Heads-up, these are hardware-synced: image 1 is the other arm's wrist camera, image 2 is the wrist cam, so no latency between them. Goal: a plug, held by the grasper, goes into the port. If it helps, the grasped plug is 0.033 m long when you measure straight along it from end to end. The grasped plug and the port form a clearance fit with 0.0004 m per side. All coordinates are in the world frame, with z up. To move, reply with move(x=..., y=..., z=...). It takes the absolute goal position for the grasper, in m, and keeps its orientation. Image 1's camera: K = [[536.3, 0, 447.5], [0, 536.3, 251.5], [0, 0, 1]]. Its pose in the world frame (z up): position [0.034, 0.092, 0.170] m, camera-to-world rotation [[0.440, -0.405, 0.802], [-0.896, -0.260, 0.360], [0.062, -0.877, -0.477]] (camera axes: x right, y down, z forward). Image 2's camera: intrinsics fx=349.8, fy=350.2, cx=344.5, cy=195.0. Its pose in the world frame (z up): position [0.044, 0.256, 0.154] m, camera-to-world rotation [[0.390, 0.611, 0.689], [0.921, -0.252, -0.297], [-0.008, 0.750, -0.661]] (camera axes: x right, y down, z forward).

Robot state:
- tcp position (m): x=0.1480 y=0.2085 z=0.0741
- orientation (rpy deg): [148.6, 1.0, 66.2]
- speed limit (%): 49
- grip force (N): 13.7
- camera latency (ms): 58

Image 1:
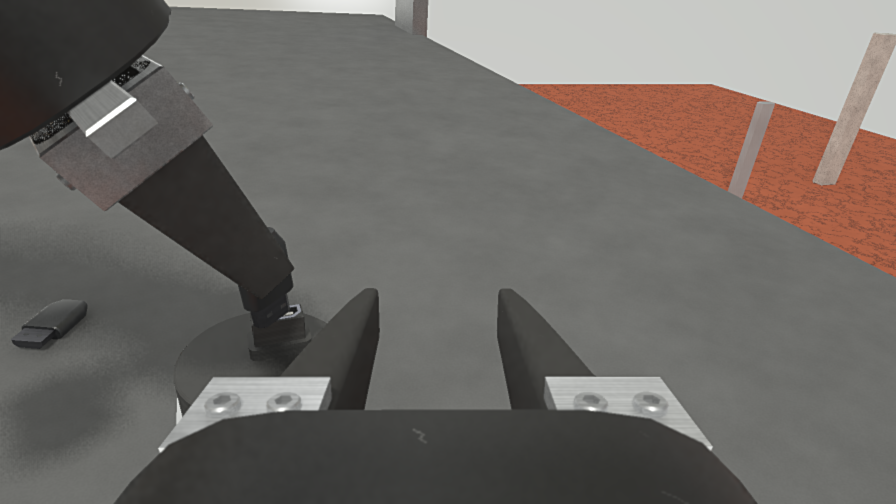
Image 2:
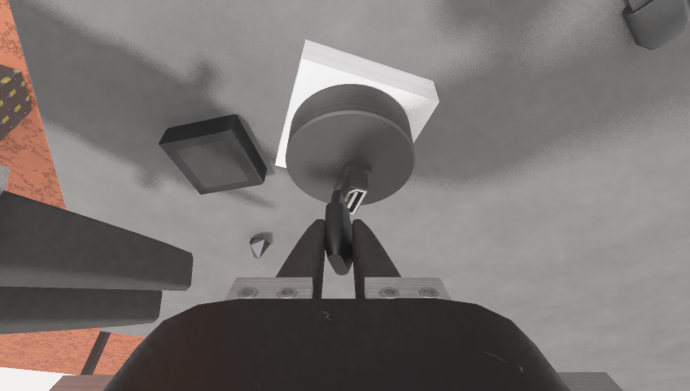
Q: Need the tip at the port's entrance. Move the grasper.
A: move(x=0.1531, y=0.2121, z=0.0714)
